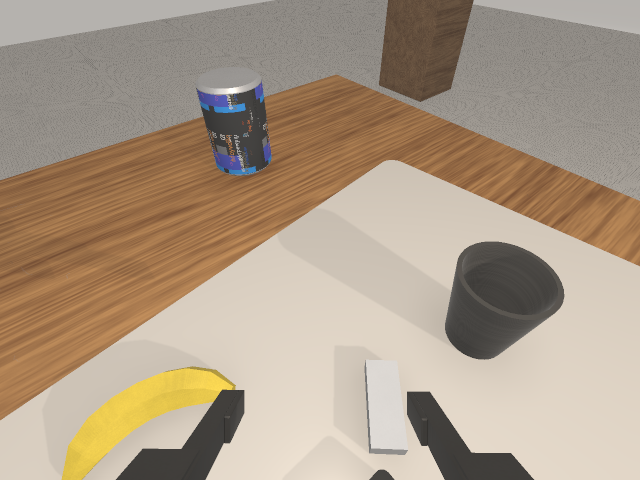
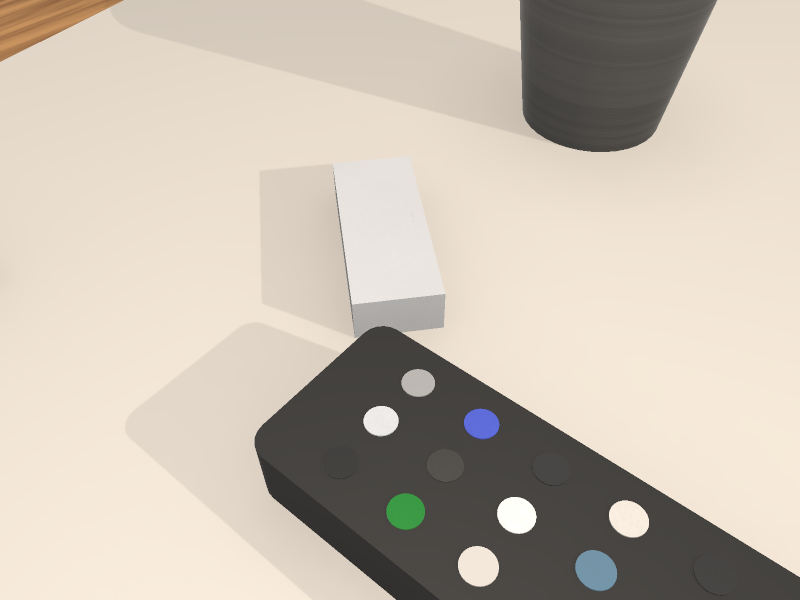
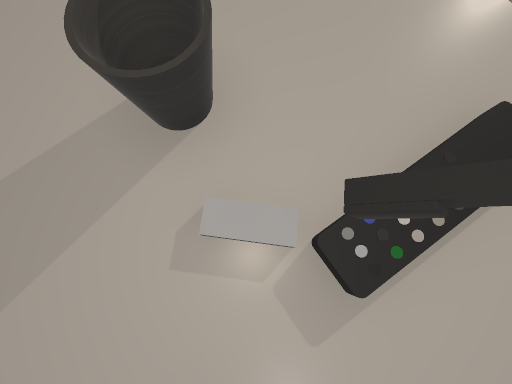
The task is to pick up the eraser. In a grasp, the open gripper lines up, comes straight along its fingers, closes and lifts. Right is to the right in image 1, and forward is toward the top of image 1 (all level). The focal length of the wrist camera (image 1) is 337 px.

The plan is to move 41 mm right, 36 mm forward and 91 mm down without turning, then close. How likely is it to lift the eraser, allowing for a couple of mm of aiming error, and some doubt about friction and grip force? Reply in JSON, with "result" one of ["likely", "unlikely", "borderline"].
{"result": "likely"}

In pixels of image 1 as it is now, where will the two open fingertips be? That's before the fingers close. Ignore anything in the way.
[334, 395] and [434, 396]

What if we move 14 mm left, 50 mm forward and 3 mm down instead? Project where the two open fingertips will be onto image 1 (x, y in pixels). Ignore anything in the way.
[234, 306] and [362, 307]

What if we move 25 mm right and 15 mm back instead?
[302, 439] and [477, 441]
